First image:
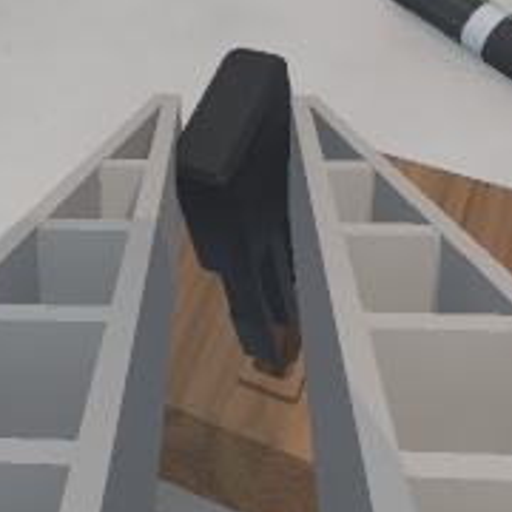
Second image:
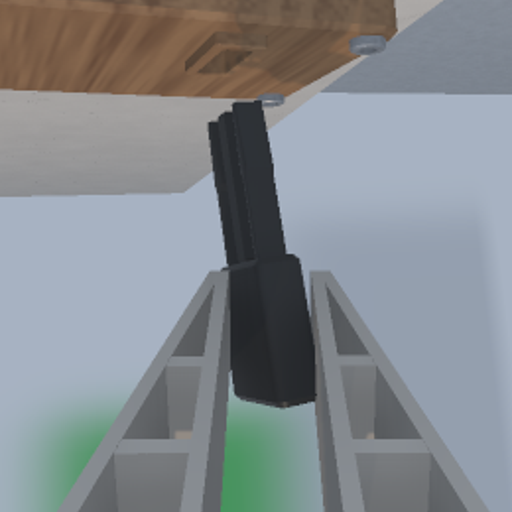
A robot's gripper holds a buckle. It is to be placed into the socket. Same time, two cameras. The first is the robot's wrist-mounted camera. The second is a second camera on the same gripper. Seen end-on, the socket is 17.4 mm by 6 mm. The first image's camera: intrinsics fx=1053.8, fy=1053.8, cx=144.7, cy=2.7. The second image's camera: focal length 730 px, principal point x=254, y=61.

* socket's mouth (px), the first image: x=288, y=328
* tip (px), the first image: x=278, y=315
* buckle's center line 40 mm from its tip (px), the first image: x=237, y=151
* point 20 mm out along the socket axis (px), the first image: x=287, y=255
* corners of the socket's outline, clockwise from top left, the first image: x=288, y=278, x=324, y=290, x=288, y=382, x=250, y=368
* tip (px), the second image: x=233, y=112
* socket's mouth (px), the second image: x=224, y=62
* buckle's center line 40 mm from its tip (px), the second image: x=268, y=344
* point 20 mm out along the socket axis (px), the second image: x=227, y=167
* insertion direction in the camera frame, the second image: [-0.04, -0.96, 0.26]
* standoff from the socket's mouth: 10.6 mm
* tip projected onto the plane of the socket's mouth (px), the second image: x=231, y=56
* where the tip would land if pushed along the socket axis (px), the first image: x=279, y=352

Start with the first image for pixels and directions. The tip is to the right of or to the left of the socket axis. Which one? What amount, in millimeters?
left, 1.5 mm

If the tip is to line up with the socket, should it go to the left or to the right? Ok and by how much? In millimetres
right, 1.5 mm

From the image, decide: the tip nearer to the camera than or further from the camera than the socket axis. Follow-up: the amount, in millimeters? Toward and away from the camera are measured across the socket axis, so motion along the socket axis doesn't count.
nearer, 4.2 mm

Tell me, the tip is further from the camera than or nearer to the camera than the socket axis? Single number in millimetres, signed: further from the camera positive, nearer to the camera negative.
-4.2

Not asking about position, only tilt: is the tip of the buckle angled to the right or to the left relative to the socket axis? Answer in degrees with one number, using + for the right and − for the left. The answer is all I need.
7

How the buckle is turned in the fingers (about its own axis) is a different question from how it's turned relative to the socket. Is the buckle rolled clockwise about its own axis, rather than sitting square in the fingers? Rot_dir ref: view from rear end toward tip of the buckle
yes

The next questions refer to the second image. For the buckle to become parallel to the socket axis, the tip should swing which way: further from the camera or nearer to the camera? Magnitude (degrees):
nearer, 2°

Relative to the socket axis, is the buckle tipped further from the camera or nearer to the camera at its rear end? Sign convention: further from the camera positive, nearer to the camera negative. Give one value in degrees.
-2
